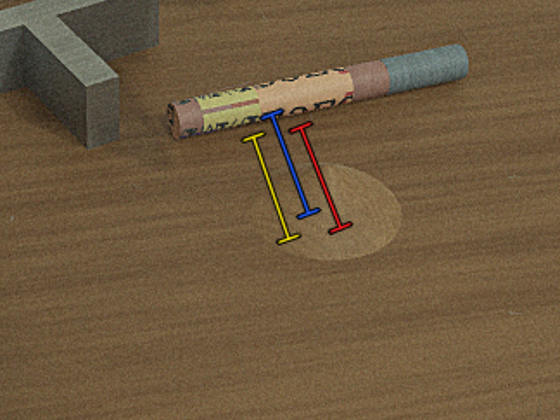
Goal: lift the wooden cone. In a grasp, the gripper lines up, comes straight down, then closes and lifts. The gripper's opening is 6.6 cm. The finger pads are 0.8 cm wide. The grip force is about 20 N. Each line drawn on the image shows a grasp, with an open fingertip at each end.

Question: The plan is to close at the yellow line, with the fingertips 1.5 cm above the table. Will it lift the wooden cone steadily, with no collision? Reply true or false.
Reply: false
